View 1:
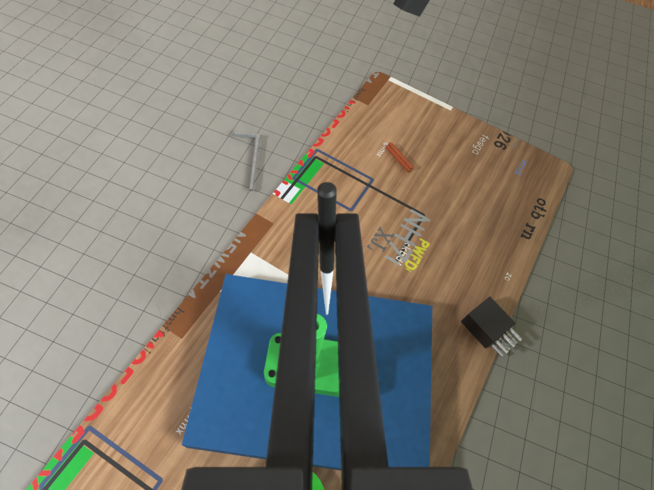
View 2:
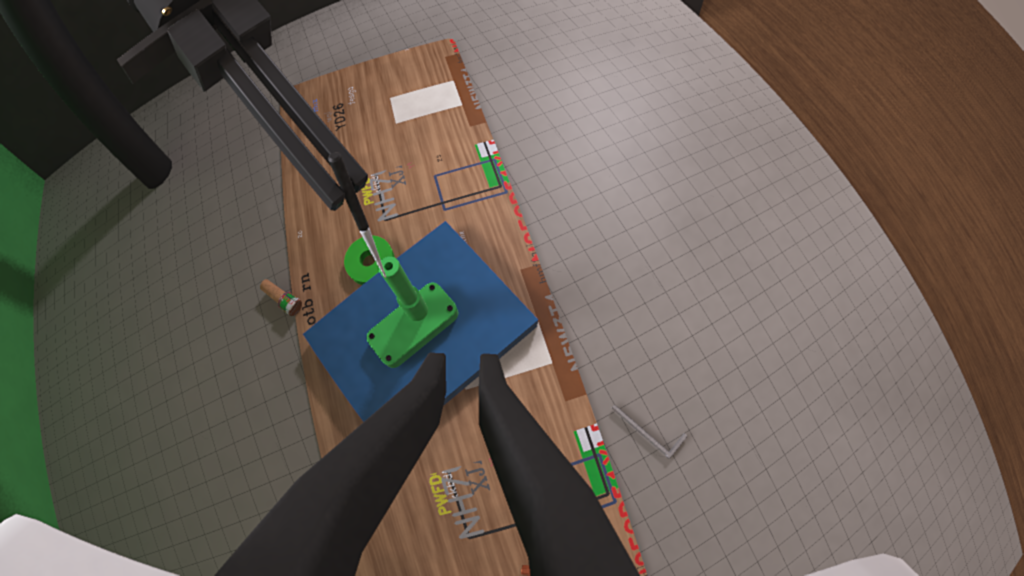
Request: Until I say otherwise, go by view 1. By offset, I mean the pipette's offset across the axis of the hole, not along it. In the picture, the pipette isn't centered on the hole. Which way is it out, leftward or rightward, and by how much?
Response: Rightward, 5 mm
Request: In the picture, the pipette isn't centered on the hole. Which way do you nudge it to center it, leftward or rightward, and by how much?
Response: Leftward, 5 mm
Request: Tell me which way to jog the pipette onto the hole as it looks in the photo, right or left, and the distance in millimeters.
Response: Left, 5 millimeters
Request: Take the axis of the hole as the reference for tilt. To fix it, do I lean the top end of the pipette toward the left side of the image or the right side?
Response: Right side
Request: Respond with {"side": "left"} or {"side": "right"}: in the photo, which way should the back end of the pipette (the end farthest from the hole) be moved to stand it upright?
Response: {"side": "right"}
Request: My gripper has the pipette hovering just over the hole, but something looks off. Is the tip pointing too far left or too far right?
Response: Too far right.
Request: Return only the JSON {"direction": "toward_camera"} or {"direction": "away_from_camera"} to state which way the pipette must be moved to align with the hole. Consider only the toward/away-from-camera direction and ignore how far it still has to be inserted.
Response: {"direction": "toward_camera"}
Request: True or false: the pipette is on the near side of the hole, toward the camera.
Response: False
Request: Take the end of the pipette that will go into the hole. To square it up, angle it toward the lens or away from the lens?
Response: Toward the lens
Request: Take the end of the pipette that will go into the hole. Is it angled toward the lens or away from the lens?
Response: Away from the lens
